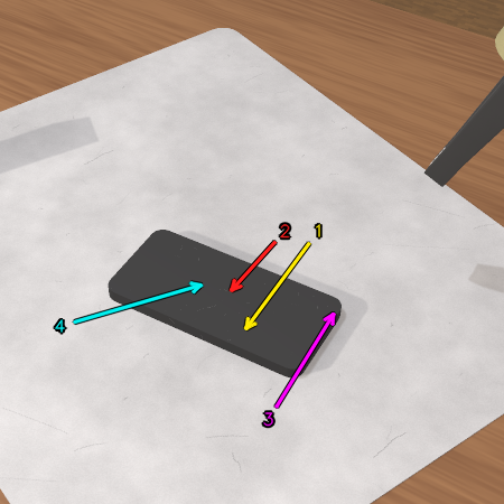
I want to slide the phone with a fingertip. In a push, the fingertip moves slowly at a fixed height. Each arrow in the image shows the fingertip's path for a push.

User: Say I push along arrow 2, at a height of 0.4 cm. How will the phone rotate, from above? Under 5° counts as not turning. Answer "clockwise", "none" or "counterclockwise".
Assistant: none
